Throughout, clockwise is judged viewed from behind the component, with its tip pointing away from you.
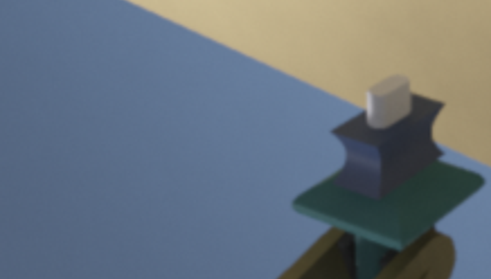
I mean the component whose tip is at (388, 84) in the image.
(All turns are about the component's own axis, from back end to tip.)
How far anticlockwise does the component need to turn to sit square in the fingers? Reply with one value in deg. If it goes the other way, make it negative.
5
